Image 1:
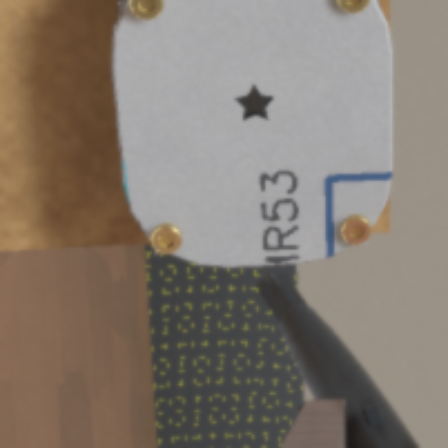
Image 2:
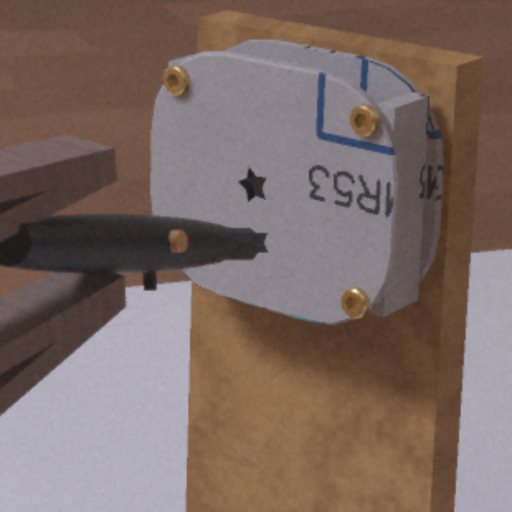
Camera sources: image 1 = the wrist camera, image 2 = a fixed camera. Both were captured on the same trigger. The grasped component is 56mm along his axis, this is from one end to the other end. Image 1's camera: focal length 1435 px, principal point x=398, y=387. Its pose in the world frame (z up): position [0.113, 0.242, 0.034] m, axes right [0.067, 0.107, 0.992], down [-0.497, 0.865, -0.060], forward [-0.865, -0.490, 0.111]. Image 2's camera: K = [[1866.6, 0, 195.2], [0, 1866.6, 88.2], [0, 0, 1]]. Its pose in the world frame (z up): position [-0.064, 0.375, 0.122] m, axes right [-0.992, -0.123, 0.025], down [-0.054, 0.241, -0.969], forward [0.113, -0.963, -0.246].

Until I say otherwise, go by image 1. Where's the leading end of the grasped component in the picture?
x=271, y=282
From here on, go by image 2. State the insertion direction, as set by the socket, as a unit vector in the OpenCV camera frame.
[0.61, -0.18, 0.77]
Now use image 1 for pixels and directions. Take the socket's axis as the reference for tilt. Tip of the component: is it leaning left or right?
Left.
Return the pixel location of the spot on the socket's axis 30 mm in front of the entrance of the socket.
x=264, y=182
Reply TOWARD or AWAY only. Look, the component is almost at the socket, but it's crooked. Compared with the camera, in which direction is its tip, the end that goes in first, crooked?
TOWARD
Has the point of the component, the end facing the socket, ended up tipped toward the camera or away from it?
Toward the camera
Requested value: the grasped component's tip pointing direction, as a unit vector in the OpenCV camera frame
[-0.38, -0.53, 0.76]
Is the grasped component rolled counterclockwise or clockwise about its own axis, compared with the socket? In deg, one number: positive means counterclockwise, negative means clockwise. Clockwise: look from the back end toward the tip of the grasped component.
15
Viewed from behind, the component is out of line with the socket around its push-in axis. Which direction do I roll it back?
Clockwise
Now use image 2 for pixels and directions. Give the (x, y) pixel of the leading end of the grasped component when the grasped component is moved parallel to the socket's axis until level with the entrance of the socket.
x=347, y=206
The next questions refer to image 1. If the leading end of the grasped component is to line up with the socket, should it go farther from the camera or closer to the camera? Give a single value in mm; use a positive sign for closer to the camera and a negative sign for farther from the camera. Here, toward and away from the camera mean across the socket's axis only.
16.9
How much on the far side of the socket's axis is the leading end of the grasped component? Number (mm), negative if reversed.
16.9
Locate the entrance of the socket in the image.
x=254, y=104
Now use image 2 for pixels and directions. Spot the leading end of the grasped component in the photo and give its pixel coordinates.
x=256, y=243
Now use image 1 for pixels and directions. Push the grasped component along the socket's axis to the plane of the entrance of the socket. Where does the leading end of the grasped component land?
x=263, y=216
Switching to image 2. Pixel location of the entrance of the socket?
x=253, y=185
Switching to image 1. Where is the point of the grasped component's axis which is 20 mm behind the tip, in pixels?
x=323, y=360
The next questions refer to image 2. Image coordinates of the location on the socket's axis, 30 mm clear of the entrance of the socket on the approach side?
x=125, y=233
